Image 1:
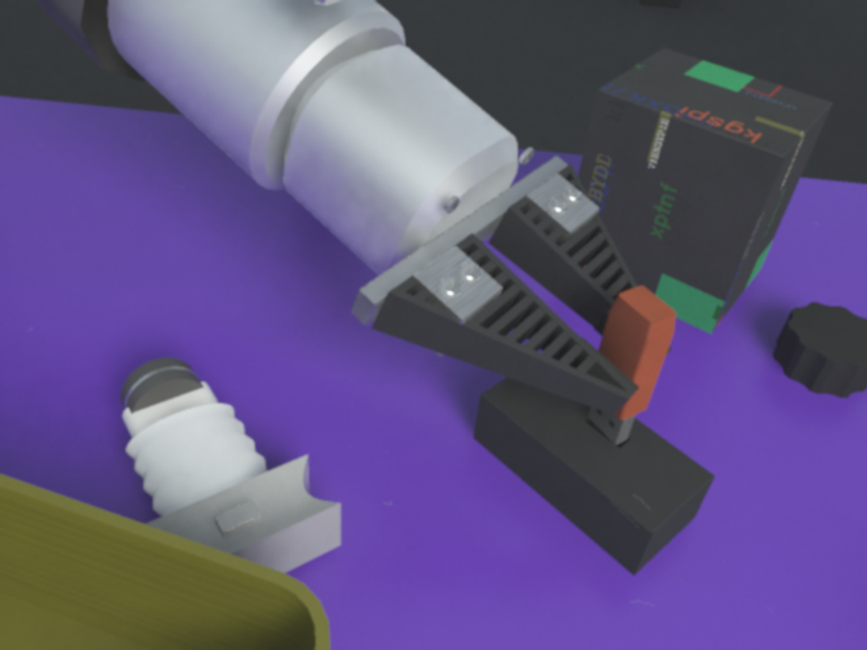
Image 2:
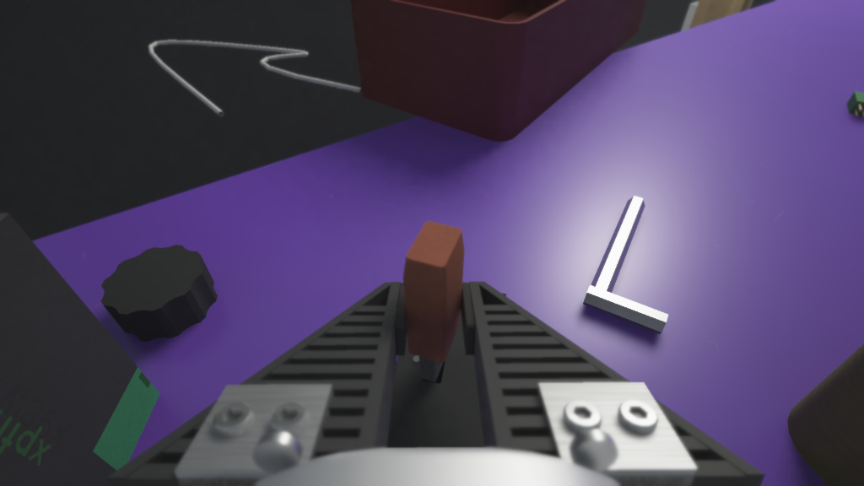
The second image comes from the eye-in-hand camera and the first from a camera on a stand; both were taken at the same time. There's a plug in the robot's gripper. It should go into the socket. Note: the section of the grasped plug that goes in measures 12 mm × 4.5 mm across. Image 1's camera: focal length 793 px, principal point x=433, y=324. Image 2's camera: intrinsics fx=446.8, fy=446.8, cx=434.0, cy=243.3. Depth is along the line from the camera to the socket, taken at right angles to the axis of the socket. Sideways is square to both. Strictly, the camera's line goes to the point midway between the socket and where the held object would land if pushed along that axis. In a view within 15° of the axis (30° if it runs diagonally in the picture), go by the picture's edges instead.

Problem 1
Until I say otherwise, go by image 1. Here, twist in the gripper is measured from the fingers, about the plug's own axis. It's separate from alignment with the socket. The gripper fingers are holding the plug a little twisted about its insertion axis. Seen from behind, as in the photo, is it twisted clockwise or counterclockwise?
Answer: Clockwise

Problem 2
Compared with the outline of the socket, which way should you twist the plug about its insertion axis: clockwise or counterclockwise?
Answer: Twist it counterclockwise.
